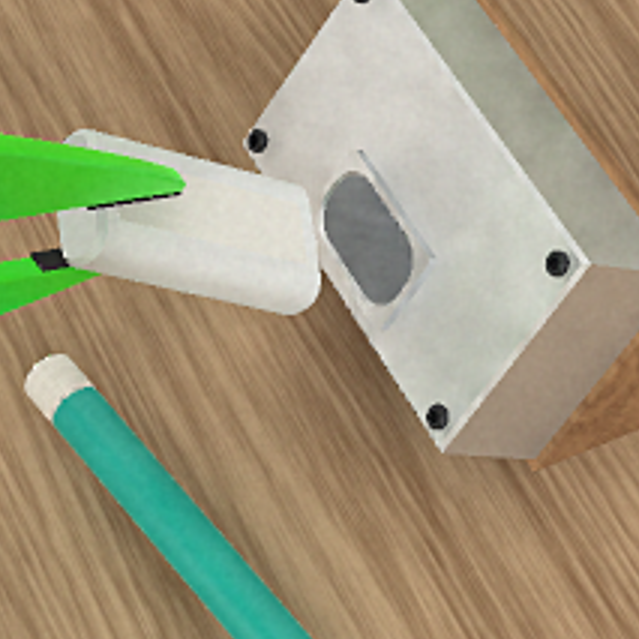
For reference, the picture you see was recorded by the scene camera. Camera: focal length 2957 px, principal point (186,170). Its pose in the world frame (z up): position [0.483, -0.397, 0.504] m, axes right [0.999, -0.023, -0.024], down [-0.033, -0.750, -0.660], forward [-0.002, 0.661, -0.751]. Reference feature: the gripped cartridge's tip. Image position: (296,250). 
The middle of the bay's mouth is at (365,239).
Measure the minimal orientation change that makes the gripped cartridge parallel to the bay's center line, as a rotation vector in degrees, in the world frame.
[3, -3, 3]
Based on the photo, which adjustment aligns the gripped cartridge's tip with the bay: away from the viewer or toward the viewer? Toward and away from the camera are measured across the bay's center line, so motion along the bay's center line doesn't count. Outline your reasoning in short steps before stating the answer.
Tip at (296,250), bay at (365,239)
Gap along the axis ≈ 16.8 mm
Pushed straight in, it lands at (351,257)
Its miss has a component of 11.4 px away from the viewer
Scale that way ≈ 3.09 px/mm
Offset = 11.4 / 3.09 = 3.7 mm
Answer: Toward
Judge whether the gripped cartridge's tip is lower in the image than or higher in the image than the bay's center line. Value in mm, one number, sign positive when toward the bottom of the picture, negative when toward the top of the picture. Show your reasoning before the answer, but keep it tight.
Tip at (296,250), bay at (365,239)
Gap along the axis ≈ 16.8 mm
Pushed straight in, it lands at (351,257)
Its miss has a component of 20.1 px toward the bottom of the picture
Scale that way ≈ 4.47 px/mm
Offset = 20.1 / 4.47 = 4.5 mm
Answer: +4.5
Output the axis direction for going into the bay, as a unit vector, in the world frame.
[0.75, 0.33, -0.57]
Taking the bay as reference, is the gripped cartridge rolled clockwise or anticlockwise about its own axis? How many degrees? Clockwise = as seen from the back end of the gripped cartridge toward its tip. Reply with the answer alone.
Clockwise, 24°
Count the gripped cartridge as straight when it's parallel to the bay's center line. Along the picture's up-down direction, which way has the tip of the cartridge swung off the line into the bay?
Downward
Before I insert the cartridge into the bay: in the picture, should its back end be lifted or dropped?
Dropped
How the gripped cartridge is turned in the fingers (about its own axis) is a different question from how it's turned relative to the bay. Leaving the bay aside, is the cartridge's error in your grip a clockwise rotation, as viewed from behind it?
Yes
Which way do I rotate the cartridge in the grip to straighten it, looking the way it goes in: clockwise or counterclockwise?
counterclockwise
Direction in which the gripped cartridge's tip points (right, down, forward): [0.74, 0.19, 0.64]
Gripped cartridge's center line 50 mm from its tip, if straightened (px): (122,229)
